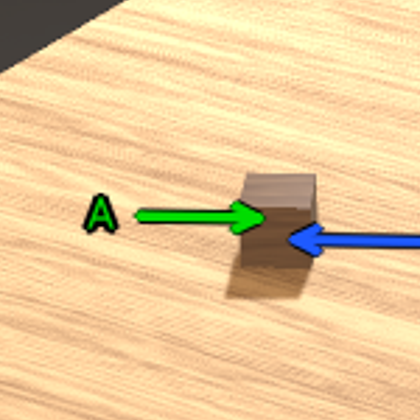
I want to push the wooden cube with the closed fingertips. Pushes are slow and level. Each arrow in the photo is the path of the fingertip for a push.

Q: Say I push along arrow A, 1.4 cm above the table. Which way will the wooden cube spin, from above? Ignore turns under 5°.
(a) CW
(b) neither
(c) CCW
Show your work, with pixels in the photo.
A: The push goes from (140, 215) to (258, 218).
In the photo, it goes mostly right.
The center of mass is at (279, 220).
The push's line passes through the center of mass.
Pushing right, through the center of mass, slides it with almost no turn.
Answer: b
